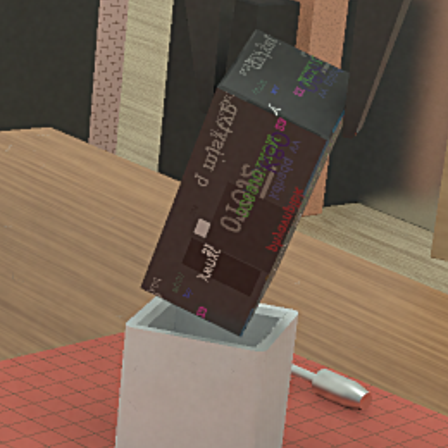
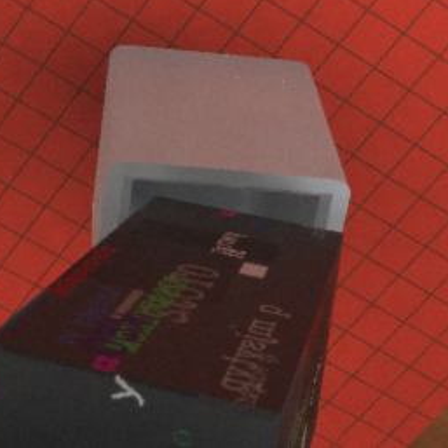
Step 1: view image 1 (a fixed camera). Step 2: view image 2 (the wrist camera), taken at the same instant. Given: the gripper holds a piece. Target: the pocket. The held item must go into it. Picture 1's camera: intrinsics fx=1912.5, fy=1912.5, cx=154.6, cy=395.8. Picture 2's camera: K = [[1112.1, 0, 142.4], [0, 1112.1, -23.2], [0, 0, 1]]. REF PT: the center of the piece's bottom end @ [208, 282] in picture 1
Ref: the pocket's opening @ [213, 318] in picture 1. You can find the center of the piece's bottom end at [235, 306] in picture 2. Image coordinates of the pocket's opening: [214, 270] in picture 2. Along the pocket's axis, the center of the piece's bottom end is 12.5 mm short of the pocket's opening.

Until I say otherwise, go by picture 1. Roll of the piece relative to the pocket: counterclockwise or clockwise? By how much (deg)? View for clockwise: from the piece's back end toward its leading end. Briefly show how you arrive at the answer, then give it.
Across its leading end, its midline runs from [161, 259] to [255, 305]
Matched to the pocket, that would run from [161, 259] to [255, 306]
So it's rolled about 1° counterclockwise
=> counterclockwise, 1°
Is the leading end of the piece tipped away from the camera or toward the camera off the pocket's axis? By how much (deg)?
away, 24°
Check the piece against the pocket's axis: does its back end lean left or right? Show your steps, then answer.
Leading end at [208, 282]
50 mm back along its center line: [254, 171]
If it were straight, that would be at [223, 137]
The difference has a component of 34.4 px right
At about 3.11 px/mm, that's 34.4 / 3.11 = 11.1 mm
Its back end leans asin(11.1 / 50) = 13° that way, so its leading end points left
=> right
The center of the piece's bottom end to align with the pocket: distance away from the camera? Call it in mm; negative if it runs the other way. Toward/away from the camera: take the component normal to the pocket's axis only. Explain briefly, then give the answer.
Picture 1: leading end at [208, 282], pocket at [213, 318]
Picture 2: leading end at [235, 306], pocket at [214, 270]
Let g be the gap along the axis, d the offset away from picture 1's camera, and s the offset to the right in picture 1
s ≈ -3.1 mm
In picture 1 it looks 11.6 mm out along the axis: 0.95 g + 0.32 d = 11.6
In picture 2 it looks 7.0 mm out along the axis: 0.62 g + 0.79 d + 0.01 s = 7.0
Solving: g = 12.5 mm, d = -0.9 mm
=> 0.9
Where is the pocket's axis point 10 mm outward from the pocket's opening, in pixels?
[216, 290]
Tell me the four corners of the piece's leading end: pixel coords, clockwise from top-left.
[178, 231], [271, 276], [238, 336], [142, 289]
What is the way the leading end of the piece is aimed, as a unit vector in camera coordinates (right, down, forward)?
[-0.28, 0.67, 0.69]
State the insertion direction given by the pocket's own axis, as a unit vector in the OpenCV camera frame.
[-0.09, 0.93, 0.36]
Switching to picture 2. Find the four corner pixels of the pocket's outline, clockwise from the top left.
[133, 185], [321, 201], [290, 350], [113, 336]
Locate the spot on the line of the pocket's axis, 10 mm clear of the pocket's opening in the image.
[218, 303]
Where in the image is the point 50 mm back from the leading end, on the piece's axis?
[175, 408]
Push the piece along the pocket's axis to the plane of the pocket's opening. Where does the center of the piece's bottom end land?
[229, 265]
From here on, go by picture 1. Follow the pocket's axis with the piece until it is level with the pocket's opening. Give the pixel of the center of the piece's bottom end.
[204, 318]
